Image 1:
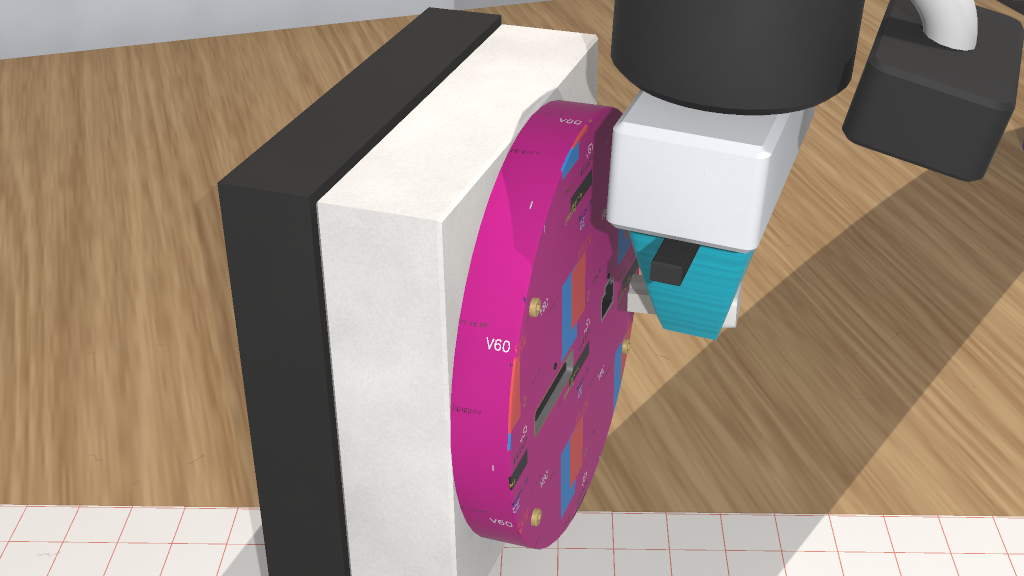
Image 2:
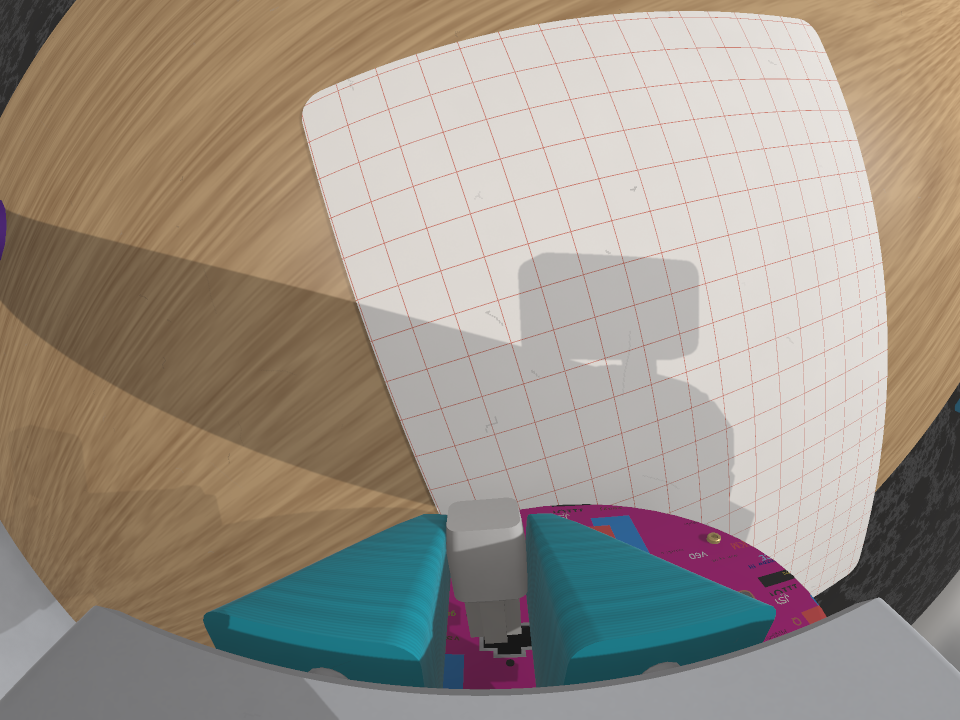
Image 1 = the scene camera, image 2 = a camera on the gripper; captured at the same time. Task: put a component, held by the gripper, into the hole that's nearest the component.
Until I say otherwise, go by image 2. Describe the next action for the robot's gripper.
Tilt the component's tail end 5° to the right, pivoting on its tip. Shift the component 3.2 mm to the right and 2.1 mm further from the camera. Then push it straight in.
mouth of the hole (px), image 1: [607, 299]
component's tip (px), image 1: [630, 293]
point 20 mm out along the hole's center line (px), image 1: [669, 310]
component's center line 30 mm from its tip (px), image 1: [725, 303]
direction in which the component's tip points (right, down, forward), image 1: [-0.97, -0.11, 0.22]
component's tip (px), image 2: [495, 626]
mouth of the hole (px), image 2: [508, 636]
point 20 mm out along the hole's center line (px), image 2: [511, 582]
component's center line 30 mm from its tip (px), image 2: [484, 530]
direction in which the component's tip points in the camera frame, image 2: [0.09, 0.97, 0.23]
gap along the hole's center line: 6.5 mm
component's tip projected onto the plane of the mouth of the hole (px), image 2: [495, 642]
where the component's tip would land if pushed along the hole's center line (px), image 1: [610, 289]
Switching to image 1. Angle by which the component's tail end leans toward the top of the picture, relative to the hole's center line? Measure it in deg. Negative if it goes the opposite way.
3
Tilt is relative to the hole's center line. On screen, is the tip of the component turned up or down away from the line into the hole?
down
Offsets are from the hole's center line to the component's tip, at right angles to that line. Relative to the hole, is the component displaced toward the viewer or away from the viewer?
Away from the viewer
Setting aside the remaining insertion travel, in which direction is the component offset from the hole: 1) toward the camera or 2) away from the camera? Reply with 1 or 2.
2
